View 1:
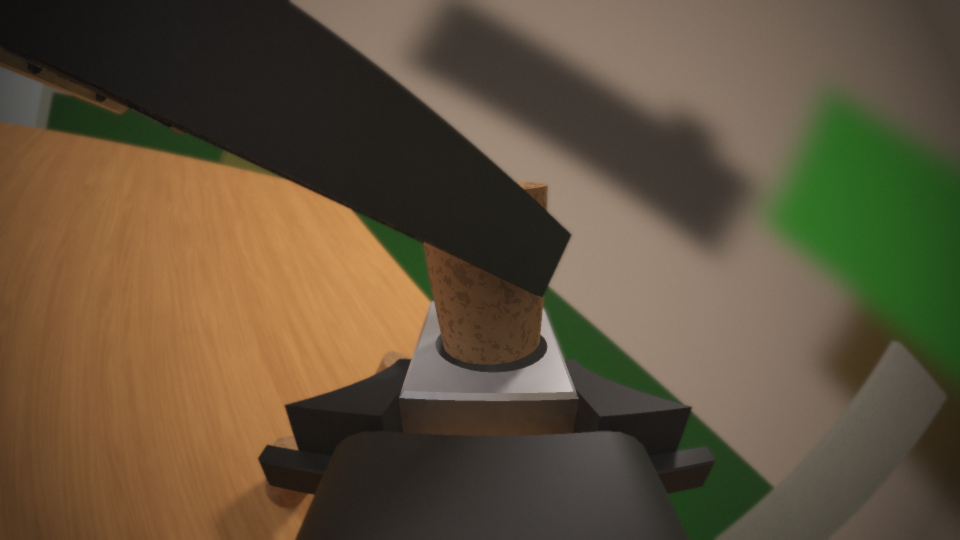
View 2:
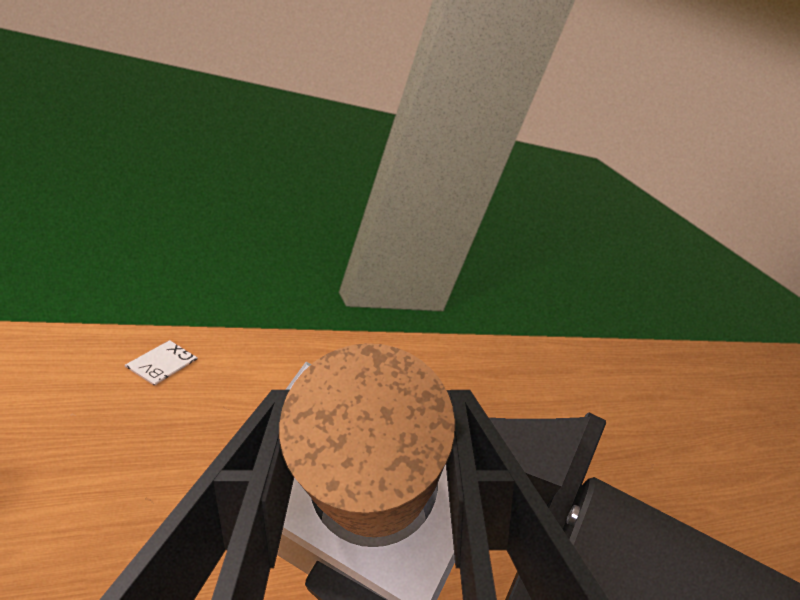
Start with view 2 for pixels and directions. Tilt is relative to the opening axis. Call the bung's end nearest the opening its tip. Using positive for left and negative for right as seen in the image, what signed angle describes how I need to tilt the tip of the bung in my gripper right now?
2°
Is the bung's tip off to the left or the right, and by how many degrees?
The right, 2°
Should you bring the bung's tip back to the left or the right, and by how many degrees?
The left, 2°
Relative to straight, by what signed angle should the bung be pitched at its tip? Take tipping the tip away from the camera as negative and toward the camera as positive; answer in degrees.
+4°
